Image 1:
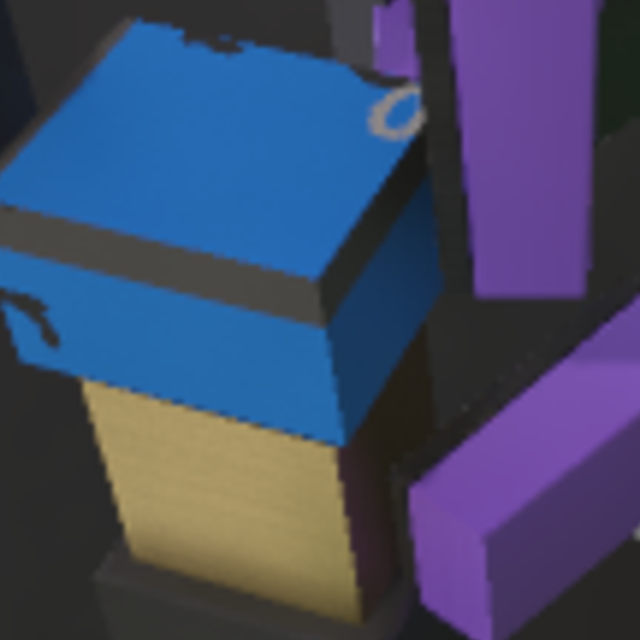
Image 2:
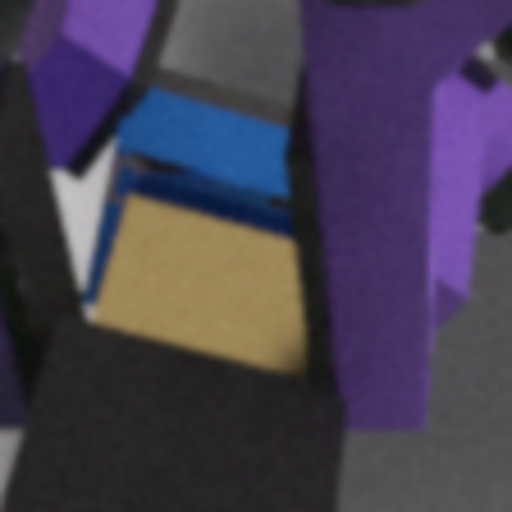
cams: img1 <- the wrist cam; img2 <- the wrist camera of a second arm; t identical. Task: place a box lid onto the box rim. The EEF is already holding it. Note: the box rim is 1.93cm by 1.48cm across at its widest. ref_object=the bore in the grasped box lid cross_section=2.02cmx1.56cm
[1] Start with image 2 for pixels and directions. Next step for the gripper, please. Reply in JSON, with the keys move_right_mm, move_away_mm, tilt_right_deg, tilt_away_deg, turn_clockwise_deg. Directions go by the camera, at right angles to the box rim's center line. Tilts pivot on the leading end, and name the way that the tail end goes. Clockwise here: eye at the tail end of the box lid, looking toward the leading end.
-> {"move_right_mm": 0.0, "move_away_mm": 0.0, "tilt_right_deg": 0, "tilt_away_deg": 0, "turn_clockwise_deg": 0}

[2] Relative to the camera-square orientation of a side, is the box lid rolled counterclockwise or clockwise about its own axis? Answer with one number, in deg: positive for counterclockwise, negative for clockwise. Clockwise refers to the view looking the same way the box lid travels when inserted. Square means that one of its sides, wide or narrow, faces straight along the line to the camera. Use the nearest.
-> 2

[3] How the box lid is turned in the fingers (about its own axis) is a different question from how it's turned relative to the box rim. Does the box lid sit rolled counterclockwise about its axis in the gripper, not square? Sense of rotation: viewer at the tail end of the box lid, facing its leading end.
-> no
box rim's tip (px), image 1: (254, 340)
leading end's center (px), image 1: (248, 308)
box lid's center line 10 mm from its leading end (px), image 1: (225, 200)
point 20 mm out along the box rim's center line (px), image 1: (210, 119)
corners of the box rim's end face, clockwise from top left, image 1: (183, 243), (422, 302), (333, 447), (80, 378)
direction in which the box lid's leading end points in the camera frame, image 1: [0.02, 0.70, 0.71]
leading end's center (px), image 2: (220, 264)
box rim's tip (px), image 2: (216, 284)
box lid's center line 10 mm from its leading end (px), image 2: (233, 204)
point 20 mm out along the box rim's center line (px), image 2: (241, 166)
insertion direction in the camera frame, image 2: [0.00, 0.69, -0.72]
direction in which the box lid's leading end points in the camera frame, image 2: [0.00, 0.69, -0.72]
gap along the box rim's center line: 3.1 mm
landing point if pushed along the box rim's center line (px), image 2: (216, 284)
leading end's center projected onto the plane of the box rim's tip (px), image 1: (254, 339)

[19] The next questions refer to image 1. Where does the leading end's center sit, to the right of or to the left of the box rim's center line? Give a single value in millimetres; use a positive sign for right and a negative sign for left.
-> 0.0
